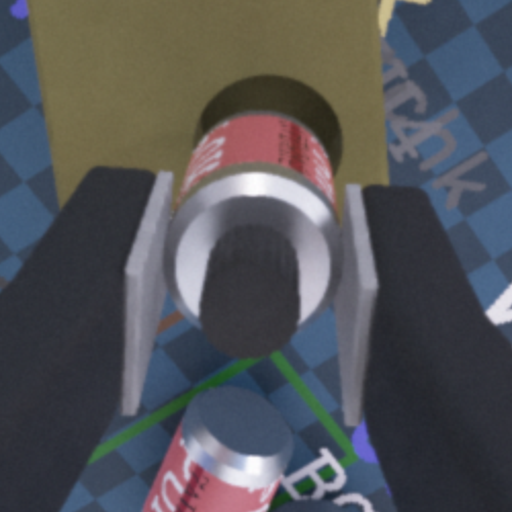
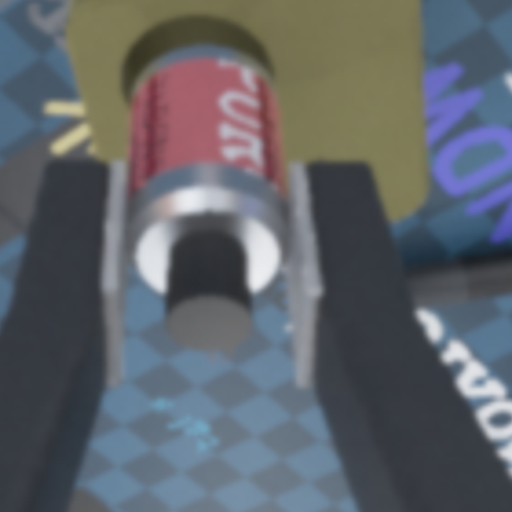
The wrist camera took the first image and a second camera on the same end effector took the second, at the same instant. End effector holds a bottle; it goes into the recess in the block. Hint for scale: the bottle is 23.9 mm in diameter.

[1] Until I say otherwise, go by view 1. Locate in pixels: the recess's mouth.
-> (268, 145)

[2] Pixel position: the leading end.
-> (260, 175)

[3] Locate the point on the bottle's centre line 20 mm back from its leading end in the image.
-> (256, 220)

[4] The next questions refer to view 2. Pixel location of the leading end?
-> (204, 95)

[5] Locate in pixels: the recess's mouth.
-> (197, 80)

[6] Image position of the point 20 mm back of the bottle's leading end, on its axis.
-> (205, 180)

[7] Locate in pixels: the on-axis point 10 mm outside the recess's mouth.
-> (197, 114)

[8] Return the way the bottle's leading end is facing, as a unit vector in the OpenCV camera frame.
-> [0.02, -0.66, 0.75]

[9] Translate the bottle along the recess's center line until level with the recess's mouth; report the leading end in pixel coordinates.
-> (203, 69)

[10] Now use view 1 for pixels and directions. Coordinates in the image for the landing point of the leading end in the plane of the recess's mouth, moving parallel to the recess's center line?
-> (261, 157)

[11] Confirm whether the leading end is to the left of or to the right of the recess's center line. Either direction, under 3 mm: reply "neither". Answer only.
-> neither

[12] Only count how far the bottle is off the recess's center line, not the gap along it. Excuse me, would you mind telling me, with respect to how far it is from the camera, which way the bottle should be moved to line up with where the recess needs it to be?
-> Nearer the camera

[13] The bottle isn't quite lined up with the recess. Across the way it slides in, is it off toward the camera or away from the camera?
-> away

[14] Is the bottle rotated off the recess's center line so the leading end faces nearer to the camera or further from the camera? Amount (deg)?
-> 5.2° further

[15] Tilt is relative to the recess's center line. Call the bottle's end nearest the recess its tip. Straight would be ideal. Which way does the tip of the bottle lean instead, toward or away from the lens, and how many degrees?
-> Away from the lens, 5.2°
